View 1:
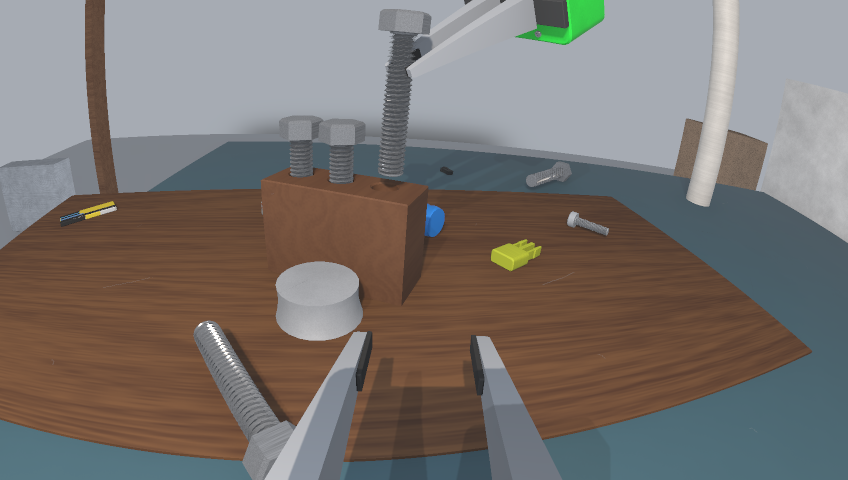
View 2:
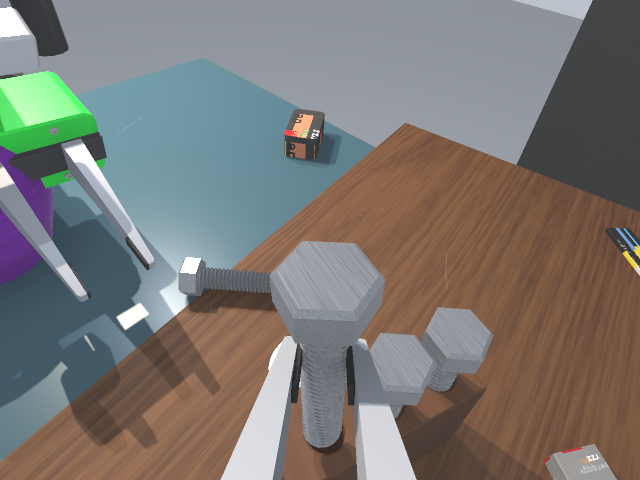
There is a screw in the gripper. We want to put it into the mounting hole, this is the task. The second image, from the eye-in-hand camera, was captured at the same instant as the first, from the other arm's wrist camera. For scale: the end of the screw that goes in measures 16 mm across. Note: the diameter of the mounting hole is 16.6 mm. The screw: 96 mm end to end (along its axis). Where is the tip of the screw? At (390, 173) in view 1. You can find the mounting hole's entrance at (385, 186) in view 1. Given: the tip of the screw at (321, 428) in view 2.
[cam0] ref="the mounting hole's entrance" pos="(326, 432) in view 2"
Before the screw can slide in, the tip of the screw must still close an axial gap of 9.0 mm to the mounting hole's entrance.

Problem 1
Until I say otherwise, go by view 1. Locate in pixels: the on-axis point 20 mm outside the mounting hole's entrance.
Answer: (386, 154)
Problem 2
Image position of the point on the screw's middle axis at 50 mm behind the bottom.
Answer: (398, 90)
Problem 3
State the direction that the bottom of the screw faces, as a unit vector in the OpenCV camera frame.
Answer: [-0.11, 0.88, 0.46]
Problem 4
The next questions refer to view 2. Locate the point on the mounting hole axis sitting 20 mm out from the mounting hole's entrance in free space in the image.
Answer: (329, 412)
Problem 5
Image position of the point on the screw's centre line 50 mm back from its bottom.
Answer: (324, 366)
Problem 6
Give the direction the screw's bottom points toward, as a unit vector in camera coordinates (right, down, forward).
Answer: [-0.02, 0.71, 0.70]
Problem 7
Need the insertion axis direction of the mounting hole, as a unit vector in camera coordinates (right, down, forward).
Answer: [-0.07, 0.71, 0.70]
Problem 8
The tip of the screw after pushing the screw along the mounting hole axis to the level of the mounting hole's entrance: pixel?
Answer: (320, 436)
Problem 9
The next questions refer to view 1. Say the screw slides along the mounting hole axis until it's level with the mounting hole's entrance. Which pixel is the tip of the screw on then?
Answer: (389, 187)
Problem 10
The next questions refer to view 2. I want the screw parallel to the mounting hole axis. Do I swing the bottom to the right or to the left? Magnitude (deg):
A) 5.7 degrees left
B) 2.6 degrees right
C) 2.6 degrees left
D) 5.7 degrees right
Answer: C
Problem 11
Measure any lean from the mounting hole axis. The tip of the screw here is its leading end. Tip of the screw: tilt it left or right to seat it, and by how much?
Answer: Left by 2.6°
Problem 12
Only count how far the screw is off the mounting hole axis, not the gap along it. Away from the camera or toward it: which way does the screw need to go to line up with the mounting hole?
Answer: away
